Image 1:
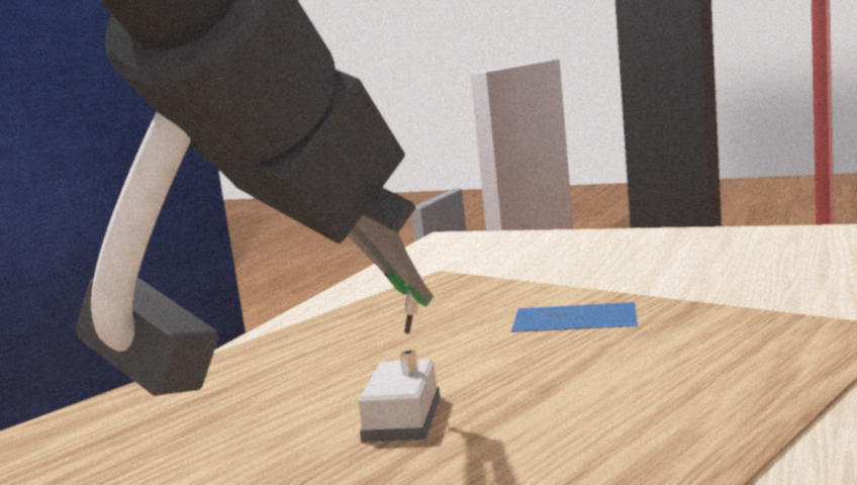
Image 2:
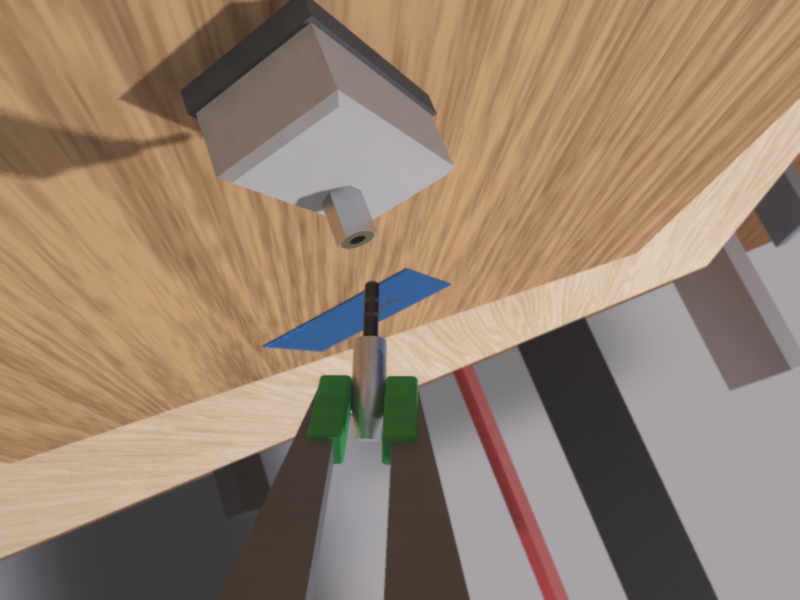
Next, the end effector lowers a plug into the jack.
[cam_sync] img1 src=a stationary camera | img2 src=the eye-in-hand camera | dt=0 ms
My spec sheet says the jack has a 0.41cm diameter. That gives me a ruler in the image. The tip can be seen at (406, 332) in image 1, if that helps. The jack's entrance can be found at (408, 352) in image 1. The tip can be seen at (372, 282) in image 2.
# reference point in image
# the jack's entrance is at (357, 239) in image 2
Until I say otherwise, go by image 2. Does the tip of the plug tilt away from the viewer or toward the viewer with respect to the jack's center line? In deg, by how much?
away, 4 deg
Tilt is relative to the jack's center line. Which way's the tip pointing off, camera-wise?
Away from the camera.
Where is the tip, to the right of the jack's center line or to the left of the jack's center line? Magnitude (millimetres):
left, 0.3 mm
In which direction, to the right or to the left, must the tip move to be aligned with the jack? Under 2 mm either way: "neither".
neither
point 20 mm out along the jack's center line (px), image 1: (403, 317)
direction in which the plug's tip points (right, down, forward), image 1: [-0.16, 0.88, 0.45]
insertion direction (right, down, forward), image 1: [0.11, 0.97, 0.21]
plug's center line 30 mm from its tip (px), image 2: (368, 410)
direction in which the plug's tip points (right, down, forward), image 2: [0.02, -0.94, 0.33]
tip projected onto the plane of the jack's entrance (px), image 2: (356, 241)
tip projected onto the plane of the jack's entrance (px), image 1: (409, 352)
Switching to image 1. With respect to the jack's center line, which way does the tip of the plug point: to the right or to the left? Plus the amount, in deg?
left, 14 deg
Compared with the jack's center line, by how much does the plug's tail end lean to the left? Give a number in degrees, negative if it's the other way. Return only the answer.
-14
